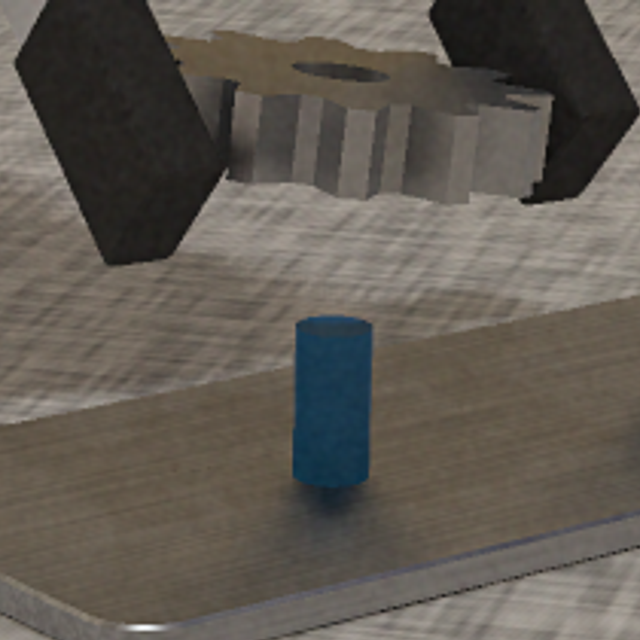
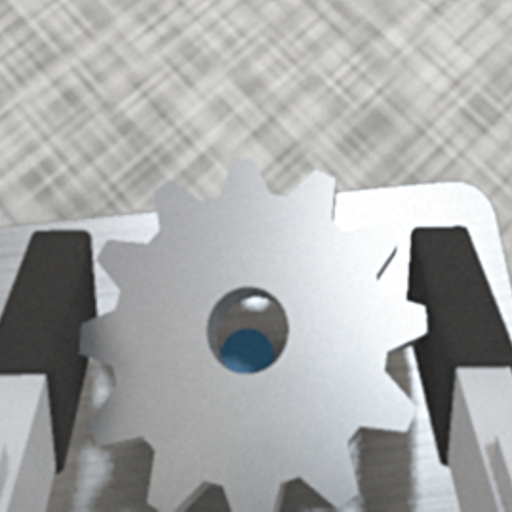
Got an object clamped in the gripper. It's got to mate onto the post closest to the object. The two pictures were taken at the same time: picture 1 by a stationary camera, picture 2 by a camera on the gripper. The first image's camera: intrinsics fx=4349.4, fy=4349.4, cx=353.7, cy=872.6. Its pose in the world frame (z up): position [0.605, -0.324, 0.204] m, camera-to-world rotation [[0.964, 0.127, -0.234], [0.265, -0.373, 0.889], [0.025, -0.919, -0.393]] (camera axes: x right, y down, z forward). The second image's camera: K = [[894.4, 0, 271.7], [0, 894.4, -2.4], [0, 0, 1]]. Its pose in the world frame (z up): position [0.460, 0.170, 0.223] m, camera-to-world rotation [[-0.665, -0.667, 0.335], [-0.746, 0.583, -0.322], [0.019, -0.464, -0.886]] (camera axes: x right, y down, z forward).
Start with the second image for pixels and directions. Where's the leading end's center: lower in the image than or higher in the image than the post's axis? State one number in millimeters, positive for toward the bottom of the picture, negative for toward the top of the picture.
-1
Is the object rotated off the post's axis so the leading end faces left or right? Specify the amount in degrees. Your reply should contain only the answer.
7 degrees right
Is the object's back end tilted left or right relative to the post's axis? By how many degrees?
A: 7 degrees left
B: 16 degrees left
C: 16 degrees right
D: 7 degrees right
A
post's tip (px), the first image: (334, 326)
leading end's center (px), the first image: (331, 157)
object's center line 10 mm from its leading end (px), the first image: (341, 72)
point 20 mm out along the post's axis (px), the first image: (338, 161)
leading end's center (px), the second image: (255, 338)
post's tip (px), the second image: (247, 357)
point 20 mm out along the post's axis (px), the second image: (246, 342)
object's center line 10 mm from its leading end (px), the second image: (247, 329)
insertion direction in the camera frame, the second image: [-0.02, 0.46, 0.89]
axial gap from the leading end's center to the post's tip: 21 mm
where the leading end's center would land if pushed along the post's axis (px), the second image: (255, 353)
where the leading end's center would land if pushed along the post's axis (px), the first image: (327, 328)
